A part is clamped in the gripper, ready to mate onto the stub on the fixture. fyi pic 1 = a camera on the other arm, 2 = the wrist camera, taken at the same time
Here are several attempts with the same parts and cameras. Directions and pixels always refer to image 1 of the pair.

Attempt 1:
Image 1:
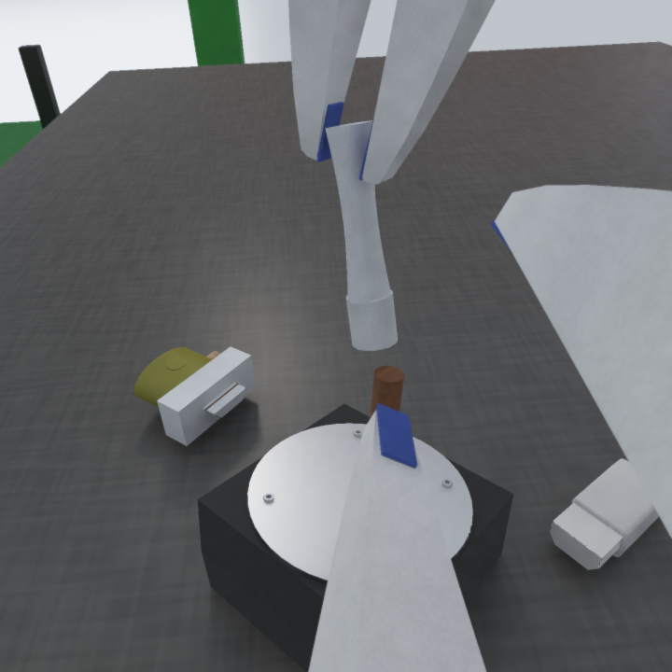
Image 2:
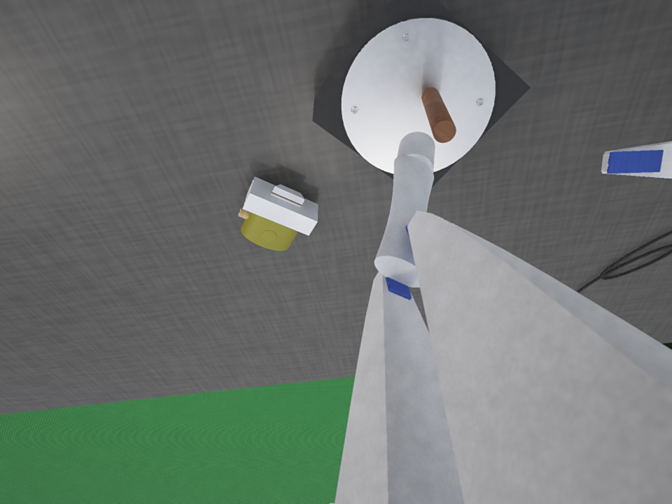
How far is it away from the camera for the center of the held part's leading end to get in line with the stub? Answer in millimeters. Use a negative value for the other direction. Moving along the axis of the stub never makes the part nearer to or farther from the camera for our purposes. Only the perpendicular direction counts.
-11.2
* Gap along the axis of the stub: 4.8 mm

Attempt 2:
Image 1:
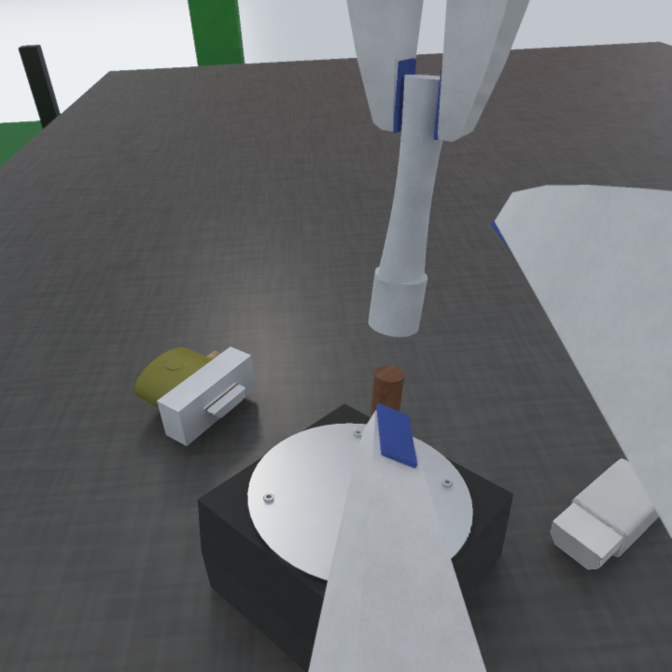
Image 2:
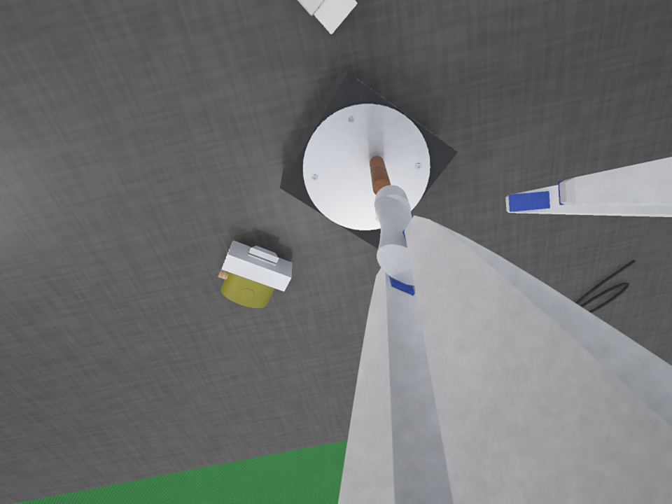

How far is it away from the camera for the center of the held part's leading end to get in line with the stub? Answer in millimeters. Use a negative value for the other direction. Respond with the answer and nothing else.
3.1
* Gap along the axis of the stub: 19.2 mm

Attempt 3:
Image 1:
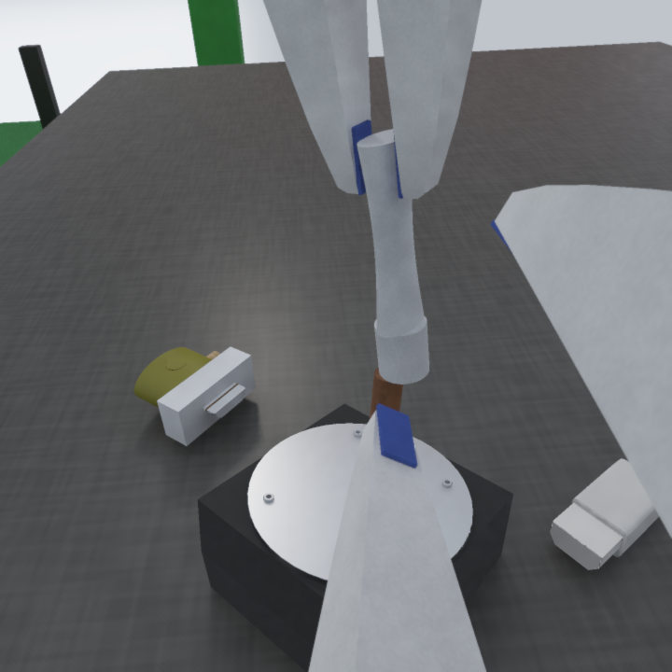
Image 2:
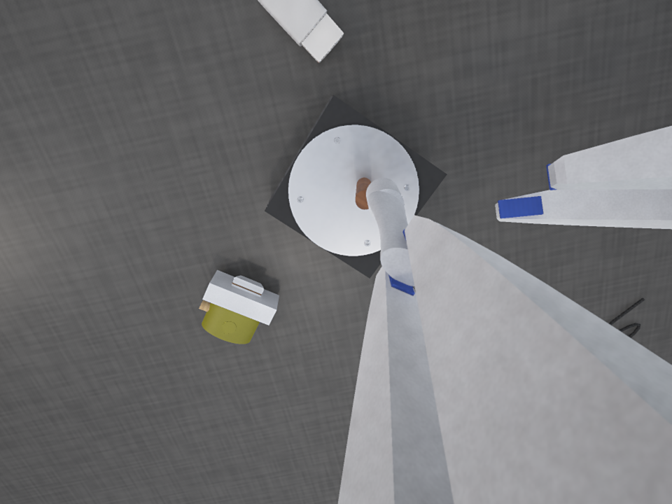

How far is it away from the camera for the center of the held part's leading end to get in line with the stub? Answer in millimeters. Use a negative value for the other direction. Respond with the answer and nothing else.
7.8
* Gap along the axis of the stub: 6.9 mm

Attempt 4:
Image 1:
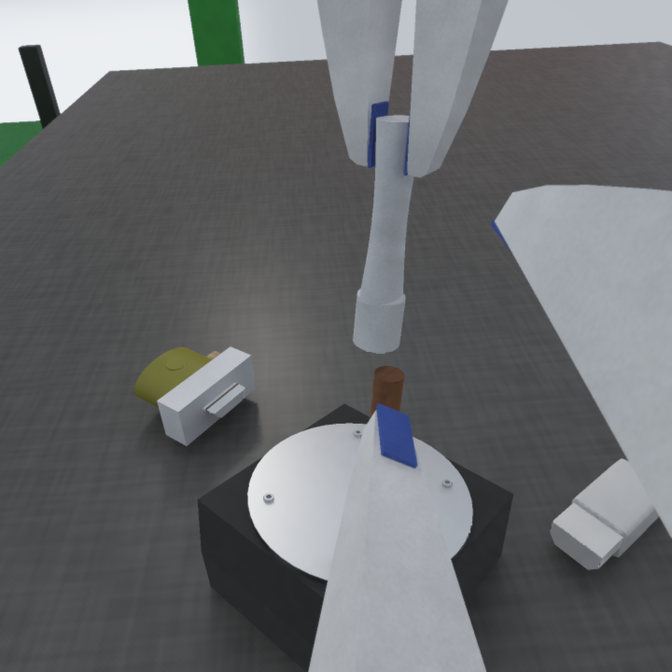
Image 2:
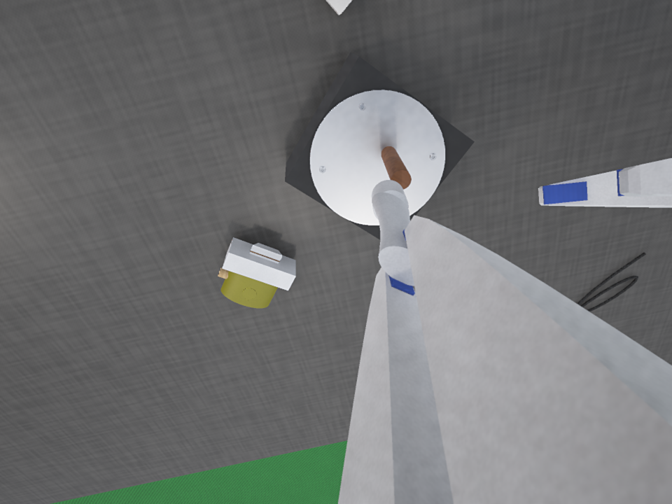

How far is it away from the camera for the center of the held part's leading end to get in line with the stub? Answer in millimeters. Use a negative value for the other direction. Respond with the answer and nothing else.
-7.0
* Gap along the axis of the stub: 7.2 mm

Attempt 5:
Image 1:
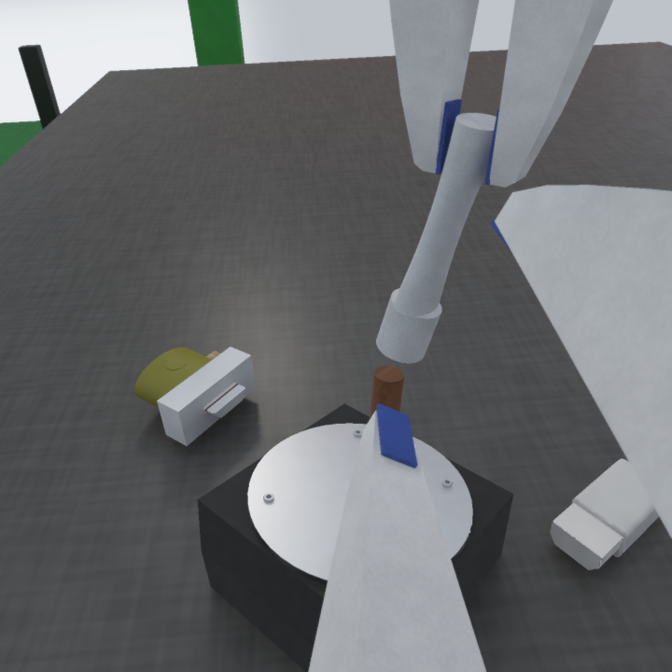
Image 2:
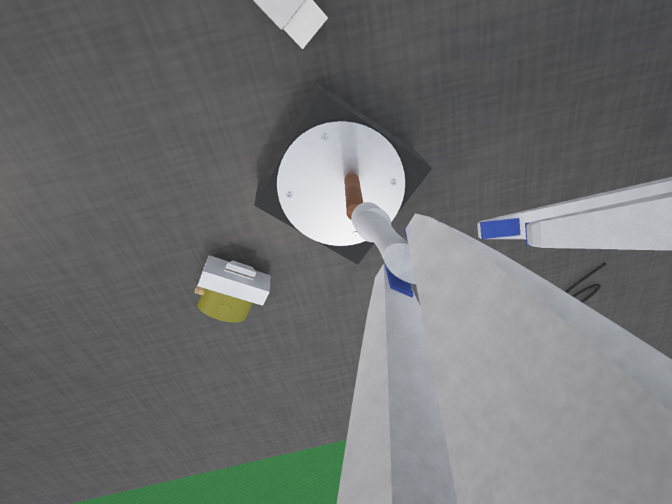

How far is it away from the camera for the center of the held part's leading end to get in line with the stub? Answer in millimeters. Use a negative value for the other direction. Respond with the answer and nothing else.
4.8
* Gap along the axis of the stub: 12.8 mm
